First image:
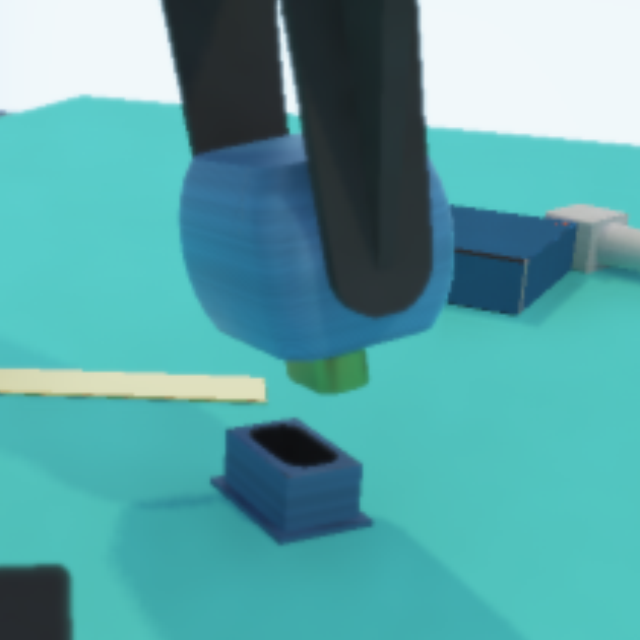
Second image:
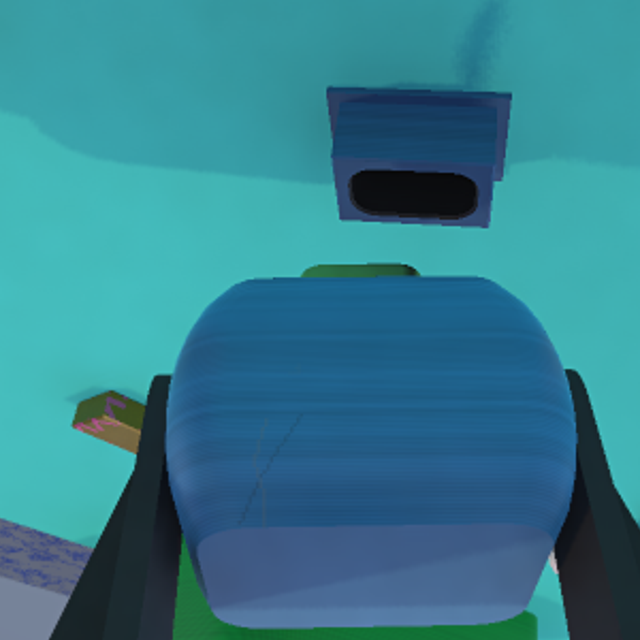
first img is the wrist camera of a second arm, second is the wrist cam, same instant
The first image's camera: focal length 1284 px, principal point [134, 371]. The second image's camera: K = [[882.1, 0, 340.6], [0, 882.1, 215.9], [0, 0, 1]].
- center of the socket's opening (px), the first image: [292, 444]
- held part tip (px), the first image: [328, 380]
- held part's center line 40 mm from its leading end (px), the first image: [299, 165]
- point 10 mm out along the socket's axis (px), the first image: [295, 396]
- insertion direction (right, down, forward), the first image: [-0.02, 0.94, 0.35]
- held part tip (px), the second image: [359, 285]
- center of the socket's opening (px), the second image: [412, 195]
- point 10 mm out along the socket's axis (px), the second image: [407, 249]
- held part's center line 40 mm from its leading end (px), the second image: [371, 553]
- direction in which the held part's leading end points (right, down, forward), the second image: [-0.02, -0.72, 0.69]
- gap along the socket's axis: 15.3 mm
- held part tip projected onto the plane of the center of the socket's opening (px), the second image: [370, 202]
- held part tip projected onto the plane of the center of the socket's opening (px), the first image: [322, 456]

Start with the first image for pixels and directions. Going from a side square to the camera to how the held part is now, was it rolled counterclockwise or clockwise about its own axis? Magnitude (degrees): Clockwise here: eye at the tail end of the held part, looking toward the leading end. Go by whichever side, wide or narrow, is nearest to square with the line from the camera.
counterclockwise, 25°

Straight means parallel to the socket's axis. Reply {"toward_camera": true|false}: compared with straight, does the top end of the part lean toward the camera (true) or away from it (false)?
{"toward_camera": false}

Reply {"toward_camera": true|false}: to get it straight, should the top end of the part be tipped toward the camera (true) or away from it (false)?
{"toward_camera": true}

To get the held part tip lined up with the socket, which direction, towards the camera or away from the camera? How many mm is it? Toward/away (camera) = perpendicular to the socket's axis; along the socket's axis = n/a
away, 4.3 mm

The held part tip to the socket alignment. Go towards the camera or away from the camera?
away

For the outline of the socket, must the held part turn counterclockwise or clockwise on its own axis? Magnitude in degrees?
counterclockwise, 5°

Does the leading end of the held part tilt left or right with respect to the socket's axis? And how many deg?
right, 11°

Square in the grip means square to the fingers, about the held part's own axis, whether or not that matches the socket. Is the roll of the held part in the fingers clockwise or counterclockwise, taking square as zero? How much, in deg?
0°

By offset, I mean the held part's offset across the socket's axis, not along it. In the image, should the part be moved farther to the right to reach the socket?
No

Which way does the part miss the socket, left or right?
right

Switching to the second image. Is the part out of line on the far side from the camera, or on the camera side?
On the far side from the camera, 3.2 mm.
